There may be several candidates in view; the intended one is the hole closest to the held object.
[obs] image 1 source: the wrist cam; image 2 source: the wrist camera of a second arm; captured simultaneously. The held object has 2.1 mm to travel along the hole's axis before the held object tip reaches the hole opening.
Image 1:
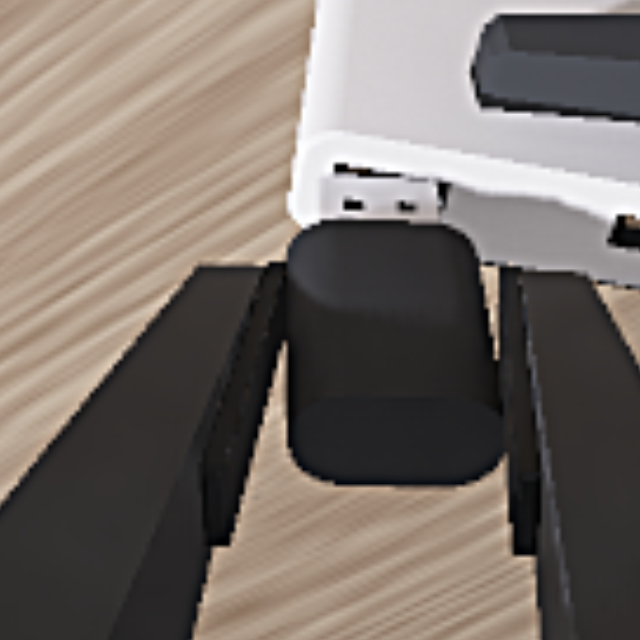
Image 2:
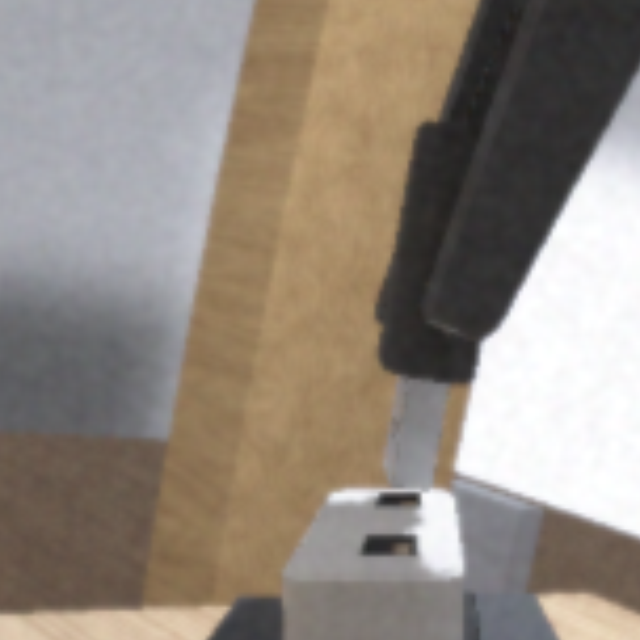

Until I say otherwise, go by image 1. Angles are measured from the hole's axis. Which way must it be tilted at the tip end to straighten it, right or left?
right
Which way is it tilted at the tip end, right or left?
left
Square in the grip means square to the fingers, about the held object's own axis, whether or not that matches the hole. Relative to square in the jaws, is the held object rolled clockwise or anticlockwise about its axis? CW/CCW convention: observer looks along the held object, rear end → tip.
Clockwise
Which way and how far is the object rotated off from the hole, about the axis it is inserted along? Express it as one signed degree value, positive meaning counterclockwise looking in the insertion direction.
+6°
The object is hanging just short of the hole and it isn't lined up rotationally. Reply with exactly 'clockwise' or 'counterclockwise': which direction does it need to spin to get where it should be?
clockwise
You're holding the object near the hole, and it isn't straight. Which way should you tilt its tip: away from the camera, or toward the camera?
toward
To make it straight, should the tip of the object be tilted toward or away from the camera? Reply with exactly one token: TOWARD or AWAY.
TOWARD
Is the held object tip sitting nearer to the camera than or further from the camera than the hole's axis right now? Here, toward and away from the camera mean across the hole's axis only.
Nearer
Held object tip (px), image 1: [376, 194]
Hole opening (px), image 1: [388, 189]
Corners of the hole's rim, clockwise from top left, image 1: [334, 162], [451, 182], [441, 216], [326, 196]
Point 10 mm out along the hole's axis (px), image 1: [384, 255]
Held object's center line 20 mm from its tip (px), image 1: [386, 310]
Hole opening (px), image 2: [398, 500]
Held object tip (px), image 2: [406, 479]
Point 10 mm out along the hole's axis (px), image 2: [397, 408]
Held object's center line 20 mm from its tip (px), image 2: [436, 299]
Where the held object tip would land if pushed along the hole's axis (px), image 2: [406, 498]
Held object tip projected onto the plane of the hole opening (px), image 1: [377, 181]
